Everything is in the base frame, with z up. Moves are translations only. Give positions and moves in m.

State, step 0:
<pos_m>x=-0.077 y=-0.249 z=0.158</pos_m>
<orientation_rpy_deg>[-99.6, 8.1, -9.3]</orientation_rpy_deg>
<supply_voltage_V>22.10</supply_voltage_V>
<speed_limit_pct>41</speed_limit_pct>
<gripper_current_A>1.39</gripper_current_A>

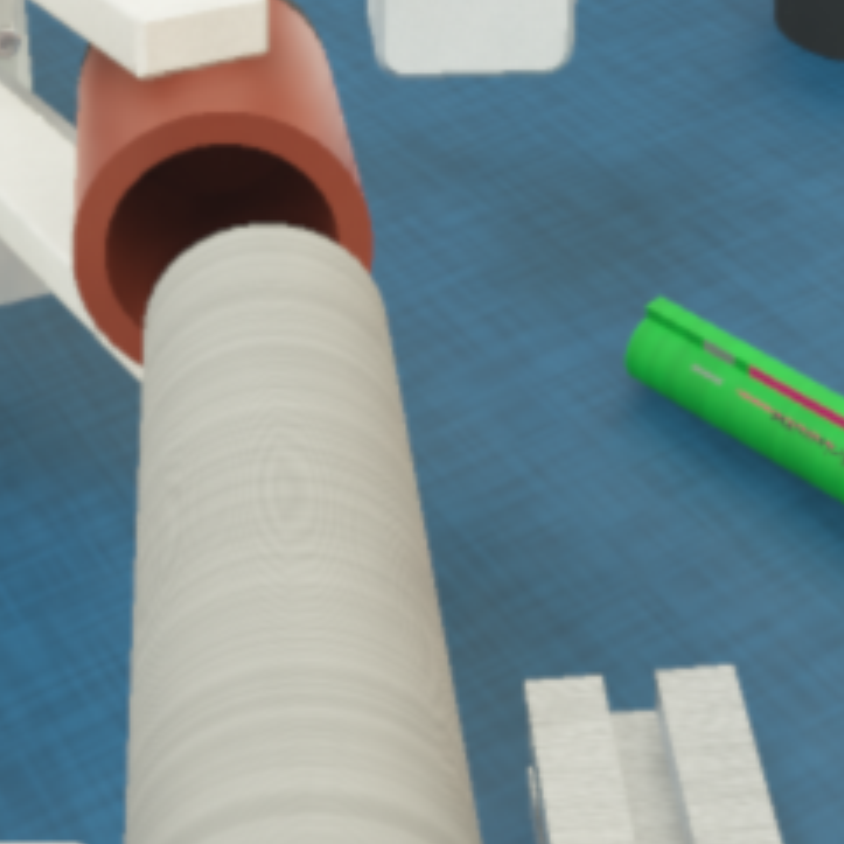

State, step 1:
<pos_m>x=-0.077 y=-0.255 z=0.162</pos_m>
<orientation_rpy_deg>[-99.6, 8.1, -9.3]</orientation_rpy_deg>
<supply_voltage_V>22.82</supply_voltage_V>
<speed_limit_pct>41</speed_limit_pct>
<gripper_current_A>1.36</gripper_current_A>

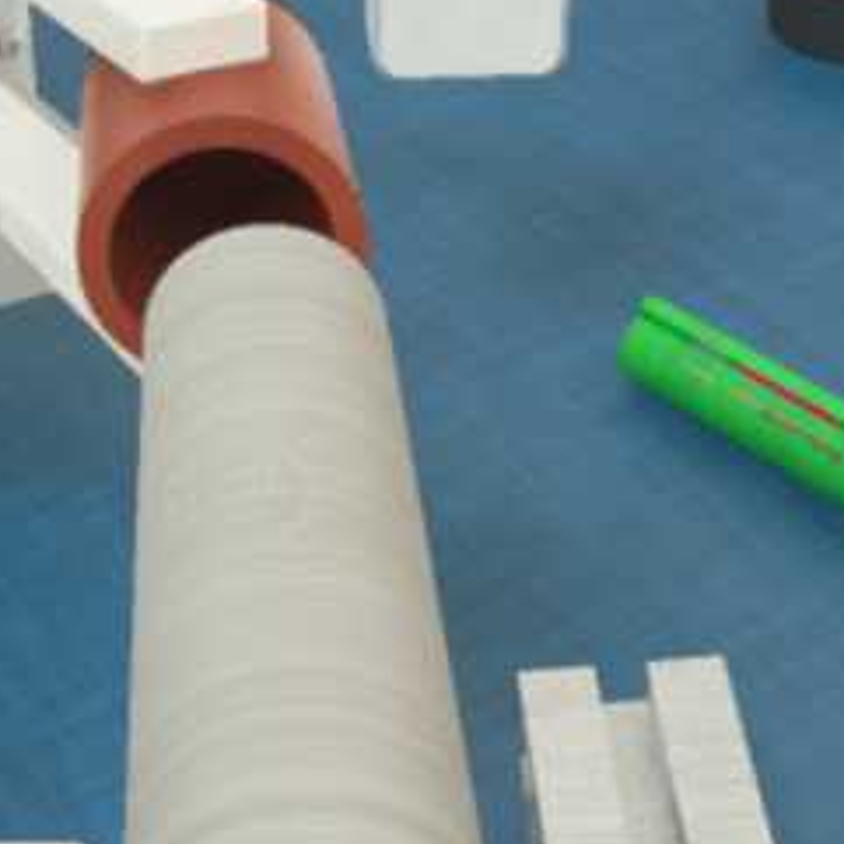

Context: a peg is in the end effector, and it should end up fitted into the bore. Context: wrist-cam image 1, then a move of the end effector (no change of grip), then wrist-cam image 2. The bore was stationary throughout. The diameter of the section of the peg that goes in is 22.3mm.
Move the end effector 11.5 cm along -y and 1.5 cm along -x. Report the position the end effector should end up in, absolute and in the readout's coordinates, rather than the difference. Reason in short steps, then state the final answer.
Now at x=-0.077 y=-0.255 z=0.162
Move by x=-0.015 y=-0.115 z=0.000
x: -0.077 - 0.015 = -0.092
y: -0.255 - 0.115 = -0.370
z: 0.162 + 0.000 = 0.162
So: x=-0.092 y=-0.370 z=0.162
